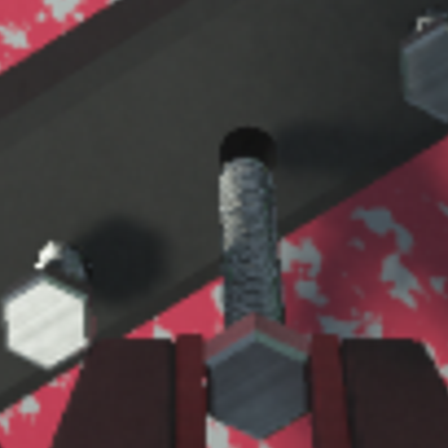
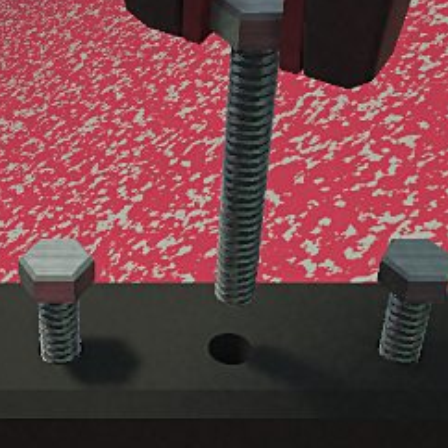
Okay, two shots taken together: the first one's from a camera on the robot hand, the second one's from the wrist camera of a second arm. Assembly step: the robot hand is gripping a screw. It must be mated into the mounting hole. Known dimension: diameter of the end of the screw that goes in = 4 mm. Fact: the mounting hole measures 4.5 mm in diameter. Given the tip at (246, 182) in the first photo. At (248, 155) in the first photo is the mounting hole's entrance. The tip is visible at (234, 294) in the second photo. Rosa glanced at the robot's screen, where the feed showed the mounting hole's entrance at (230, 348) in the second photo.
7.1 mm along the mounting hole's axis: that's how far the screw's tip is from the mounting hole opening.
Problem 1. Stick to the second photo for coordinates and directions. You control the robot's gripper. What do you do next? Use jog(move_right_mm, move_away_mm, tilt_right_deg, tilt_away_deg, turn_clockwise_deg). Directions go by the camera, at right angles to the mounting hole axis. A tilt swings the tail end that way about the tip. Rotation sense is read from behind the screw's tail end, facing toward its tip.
jog(0.0, 0.0, 0, 6, 0)
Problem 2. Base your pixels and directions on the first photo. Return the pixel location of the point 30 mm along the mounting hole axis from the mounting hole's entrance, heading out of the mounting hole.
(238, 287)
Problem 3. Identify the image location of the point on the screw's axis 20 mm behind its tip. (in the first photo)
(253, 301)
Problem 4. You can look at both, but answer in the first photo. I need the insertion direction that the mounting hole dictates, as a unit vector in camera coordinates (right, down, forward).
[0.05, -0.11, 0.99]
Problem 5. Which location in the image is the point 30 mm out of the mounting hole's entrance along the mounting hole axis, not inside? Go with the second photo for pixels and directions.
(252, 80)
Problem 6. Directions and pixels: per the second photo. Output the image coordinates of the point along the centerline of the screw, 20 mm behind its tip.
(249, 125)
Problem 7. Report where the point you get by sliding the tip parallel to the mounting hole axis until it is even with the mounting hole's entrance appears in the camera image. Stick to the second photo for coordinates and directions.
(230, 348)
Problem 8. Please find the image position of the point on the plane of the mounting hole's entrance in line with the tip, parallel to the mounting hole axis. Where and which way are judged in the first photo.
(248, 155)
